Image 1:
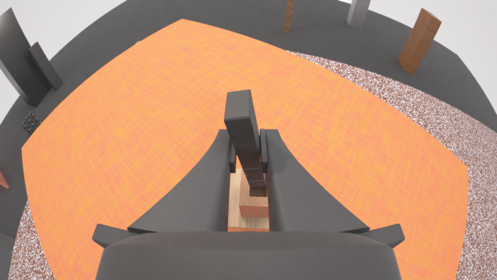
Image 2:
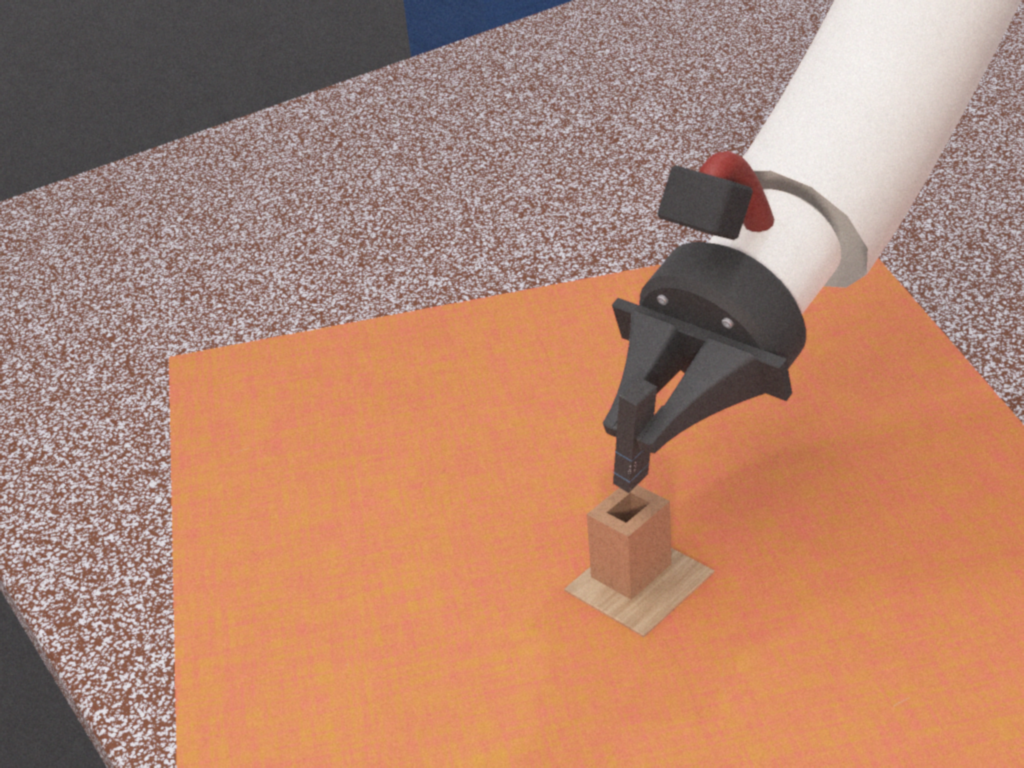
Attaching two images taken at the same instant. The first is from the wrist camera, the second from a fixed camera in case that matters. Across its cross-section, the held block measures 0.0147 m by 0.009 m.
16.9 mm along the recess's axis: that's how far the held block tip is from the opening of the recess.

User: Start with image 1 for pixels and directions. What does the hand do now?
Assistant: Tilt the held block's tail end 10° right and 2° toward the camera, pivoting on its tip. Roll it 3° clockwise, as seen from its tail end. Move the held block 1 mm right. Then slide it straight in.

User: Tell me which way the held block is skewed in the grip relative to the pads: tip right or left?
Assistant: right
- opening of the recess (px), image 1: [258, 184]
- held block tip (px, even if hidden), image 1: [257, 175]
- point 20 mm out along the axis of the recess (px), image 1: [260, 172]
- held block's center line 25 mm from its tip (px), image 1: [251, 151]
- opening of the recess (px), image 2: [628, 507]
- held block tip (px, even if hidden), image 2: [630, 479]
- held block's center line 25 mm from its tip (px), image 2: [633, 441]
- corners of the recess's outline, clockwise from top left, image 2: [606, 512], [630, 492], [650, 502], [626, 523]
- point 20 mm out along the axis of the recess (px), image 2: [626, 473]
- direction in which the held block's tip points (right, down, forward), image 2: [0.00, 0.71, 0.71]
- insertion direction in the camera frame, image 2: [0.08, 0.81, 0.59]
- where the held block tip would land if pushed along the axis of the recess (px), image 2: [631, 508]
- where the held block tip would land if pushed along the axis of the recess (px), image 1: [256, 185]

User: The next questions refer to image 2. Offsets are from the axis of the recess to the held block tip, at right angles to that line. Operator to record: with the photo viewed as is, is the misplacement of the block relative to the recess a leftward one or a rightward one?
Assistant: Rightward

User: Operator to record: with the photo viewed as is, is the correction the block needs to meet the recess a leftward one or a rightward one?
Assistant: Leftward
